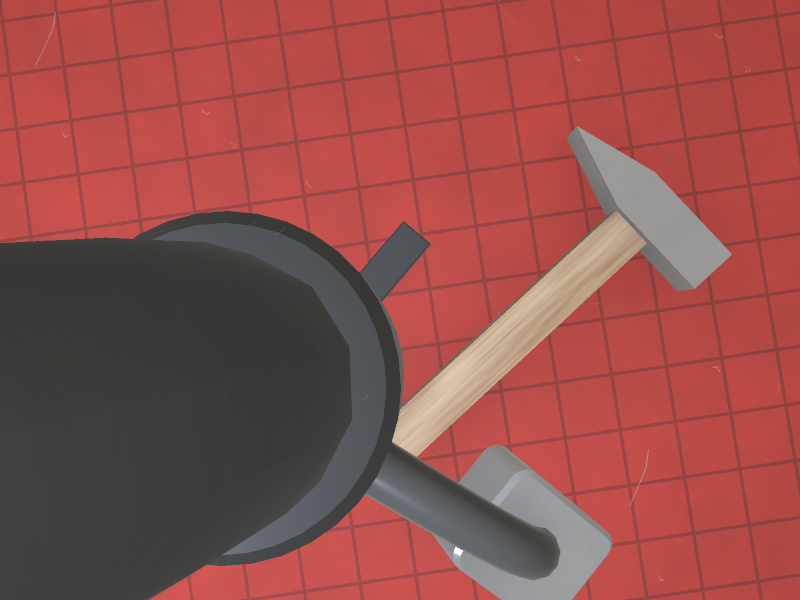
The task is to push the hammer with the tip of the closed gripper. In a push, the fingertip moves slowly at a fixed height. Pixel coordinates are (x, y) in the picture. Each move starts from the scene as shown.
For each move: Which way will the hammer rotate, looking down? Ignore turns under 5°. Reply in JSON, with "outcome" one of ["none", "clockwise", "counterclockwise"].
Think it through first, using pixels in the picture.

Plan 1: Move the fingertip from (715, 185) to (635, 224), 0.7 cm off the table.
Center of mass: (636, 228)
Looking along the push, its line passes 0.3 cm right of the center of mass.
That leaves almost no lever to turn it.
Answer: {"outcome": "none"}

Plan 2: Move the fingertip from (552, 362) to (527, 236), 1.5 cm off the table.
Center of mass: (636, 228)
Looking along the push, its line passes 7.0 cm left of the center of mass.
Pushing on the left turns it clockwise.
Answer: {"outcome": "clockwise"}

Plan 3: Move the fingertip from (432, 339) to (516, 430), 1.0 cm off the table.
Center of mass: (636, 228)
Looking along the push, its line passes 14.5 cm right of the center of mass.
Pushing on the right turns it counterclockwise.
Answer: {"outcome": "counterclockwise"}
